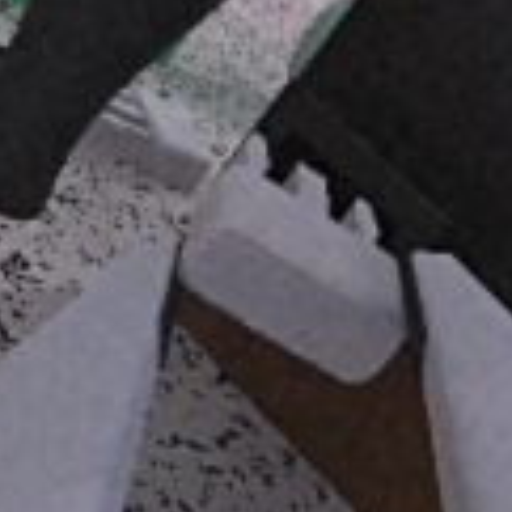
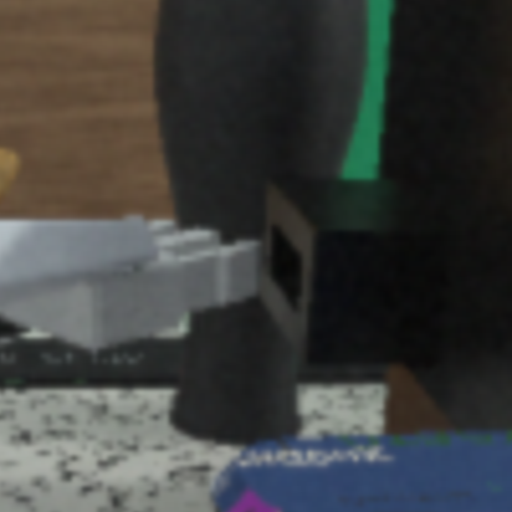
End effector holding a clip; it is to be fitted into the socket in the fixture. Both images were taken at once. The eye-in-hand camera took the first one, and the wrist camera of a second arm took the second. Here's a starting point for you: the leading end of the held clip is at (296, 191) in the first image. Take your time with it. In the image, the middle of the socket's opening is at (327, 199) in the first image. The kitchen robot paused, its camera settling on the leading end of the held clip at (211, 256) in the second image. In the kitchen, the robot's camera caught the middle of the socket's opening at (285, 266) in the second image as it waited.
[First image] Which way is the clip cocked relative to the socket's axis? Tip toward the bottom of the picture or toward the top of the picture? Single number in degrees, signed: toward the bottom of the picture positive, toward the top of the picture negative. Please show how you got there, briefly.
Tip at (296, 191)
30 mm back along its center line: (294, 295)
If it were straight, that would be at (172, 187)
The difference has a component of 104.8 px toward the bottom of the picture
At about 9.03 px/mm, that's 104.8 / 9.03 = 11.6 mm
Its tail end leans asin(11.6 / 30) = 23° that way, so its tip points toward the top of the picture
=> -23
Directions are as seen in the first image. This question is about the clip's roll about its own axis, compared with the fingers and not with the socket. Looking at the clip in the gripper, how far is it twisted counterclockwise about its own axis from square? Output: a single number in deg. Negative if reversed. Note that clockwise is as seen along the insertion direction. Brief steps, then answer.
Across its tip, its midline runs from (237, 153) to (355, 227)
Square in the fingers, that would run from (225, 187) to (368, 193)
So it's rolled about 32° clockwise
=> -32
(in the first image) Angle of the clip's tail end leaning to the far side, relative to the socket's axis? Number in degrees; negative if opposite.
-27
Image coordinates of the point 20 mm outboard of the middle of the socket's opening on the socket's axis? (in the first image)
(259, 198)
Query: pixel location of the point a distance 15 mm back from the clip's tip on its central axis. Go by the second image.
(133, 273)
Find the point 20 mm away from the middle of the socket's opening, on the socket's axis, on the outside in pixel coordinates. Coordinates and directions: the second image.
(149, 264)
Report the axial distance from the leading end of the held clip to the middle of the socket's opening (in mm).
11.0
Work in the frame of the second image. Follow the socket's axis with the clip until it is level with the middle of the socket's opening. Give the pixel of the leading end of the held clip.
(285, 257)
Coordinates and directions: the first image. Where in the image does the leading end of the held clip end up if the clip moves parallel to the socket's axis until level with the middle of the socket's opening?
(332, 191)
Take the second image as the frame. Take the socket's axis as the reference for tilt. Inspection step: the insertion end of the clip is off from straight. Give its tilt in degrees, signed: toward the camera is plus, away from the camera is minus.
-34°
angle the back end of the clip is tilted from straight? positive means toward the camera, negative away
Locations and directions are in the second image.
+34°
